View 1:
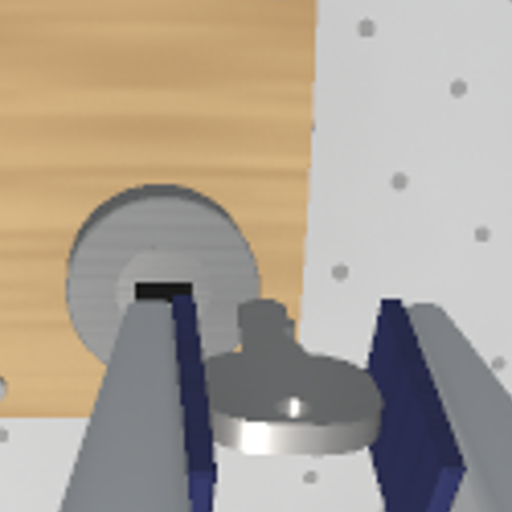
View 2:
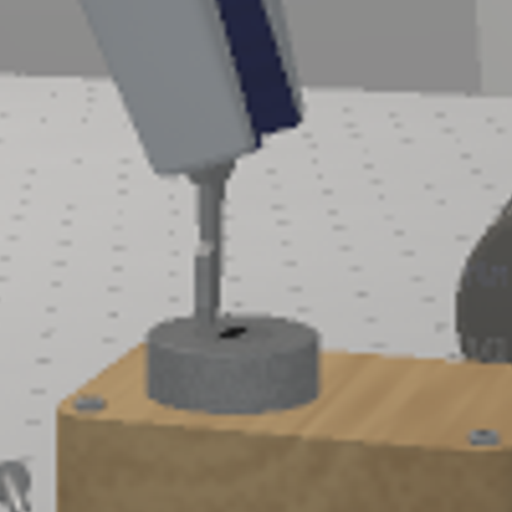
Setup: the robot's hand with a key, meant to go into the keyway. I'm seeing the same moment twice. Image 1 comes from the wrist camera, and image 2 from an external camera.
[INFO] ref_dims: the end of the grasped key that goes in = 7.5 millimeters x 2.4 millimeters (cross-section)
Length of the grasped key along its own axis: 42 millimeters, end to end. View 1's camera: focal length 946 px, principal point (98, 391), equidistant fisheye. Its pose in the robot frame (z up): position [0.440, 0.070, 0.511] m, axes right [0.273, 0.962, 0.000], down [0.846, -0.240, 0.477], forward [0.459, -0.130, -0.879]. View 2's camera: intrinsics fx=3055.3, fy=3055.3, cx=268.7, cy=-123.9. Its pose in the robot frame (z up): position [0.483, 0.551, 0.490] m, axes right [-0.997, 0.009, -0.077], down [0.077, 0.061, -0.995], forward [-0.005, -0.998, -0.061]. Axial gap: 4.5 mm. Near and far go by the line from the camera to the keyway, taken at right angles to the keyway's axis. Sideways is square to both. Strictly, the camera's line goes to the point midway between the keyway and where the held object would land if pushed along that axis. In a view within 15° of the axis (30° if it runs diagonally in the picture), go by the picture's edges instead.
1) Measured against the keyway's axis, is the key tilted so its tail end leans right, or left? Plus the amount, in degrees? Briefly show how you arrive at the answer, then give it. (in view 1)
Tip at (263, 307)
30 mm back along its center line: (283, 391)
If it were straight, that would be at (307, 391)
The difference has a component of 21.9 px left
At about 9.02 px/mm, that's 21.9 / 9.02 = 2.4 mm
Its tail end leans asin(2.4 / 30) = 5° that way, so its tip points right
So: left, 5 degrees
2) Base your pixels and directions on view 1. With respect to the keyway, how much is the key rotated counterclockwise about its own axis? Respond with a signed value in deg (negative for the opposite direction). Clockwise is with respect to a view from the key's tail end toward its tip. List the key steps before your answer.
Across its tip, its midline runs from (255, 306) to (271, 307)
Matched to the keyway, that would run from (255, 306) to (271, 307)
So it's rolled about 0°
So: 0
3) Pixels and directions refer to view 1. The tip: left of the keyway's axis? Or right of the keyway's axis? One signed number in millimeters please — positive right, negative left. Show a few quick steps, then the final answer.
Tip at (263, 307), keyway at (163, 292)
Gap along the axis ≈ 4.5 mm
Pushed straight in, it lands at (258, 297)
Its miss has a component of 87.2 px right
Scale that way ≈ 6.97 px/mm
Offset = 87.2 / 6.97 = 12.5 mm
So: 12.5
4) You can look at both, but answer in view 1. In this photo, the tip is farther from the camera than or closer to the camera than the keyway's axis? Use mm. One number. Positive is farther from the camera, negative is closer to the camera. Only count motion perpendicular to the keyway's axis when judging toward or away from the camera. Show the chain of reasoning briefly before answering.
View 1: tip at (263, 307), keyway at (163, 292)
View 2: tip at (205, 323), keyway at (233, 332)
Let g be the gap along the axis, d the offset away from view 1's camera, and s the offset to the right in view 1
s ≈ 12.5 mm
In view 1 it looks 4.8 mm out along the axis: 0.3 g + 0.94 d - 0.15 s = 4.8
In view 2 it looks 1.3 mm out along the axis: 0.97 g - 0.02 d - 0.23 s = 1.3
Solving: g = 4.4 mm, d = 5.7 mm
So: 5.7
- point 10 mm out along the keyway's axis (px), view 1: (168, 315)
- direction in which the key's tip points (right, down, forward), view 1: [0.09, -0.39, 0.92]
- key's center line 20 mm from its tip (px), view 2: (210, 196)
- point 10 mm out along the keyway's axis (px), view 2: (233, 271)
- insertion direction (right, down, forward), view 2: [-0.01, 1.00, 0.09]
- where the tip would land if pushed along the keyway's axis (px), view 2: (205, 352)
